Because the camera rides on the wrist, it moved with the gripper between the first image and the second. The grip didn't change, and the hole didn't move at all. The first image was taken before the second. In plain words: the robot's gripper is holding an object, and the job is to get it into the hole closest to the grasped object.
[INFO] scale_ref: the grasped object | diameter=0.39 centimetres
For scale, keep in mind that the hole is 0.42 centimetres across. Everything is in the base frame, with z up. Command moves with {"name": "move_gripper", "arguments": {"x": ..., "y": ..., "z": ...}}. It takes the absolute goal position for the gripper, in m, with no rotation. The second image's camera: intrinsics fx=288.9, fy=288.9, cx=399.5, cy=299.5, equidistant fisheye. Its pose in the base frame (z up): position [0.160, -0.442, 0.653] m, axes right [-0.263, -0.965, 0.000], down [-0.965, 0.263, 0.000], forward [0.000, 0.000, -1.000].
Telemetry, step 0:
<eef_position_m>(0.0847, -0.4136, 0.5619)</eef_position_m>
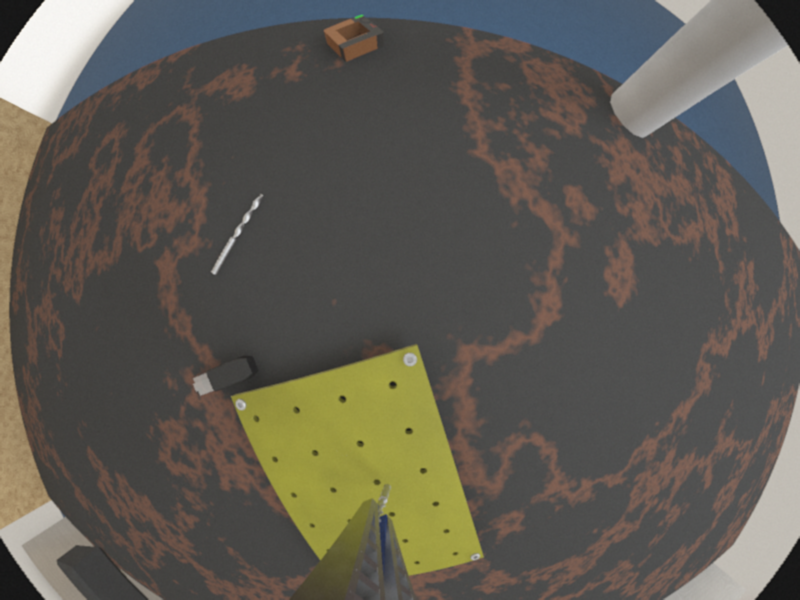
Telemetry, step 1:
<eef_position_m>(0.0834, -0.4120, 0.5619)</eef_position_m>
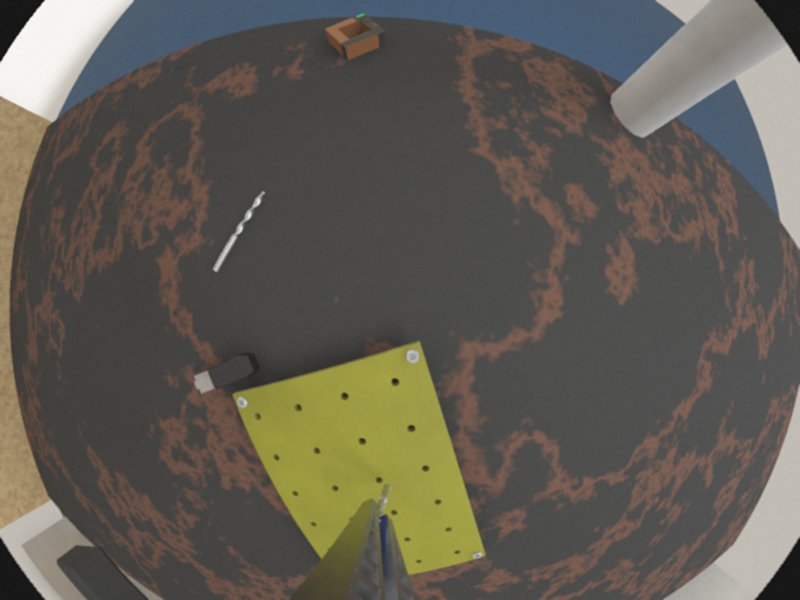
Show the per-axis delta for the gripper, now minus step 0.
(-0.0013, 0.0016, 0.0000)

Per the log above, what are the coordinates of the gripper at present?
(0.0834, -0.4120, 0.5619)
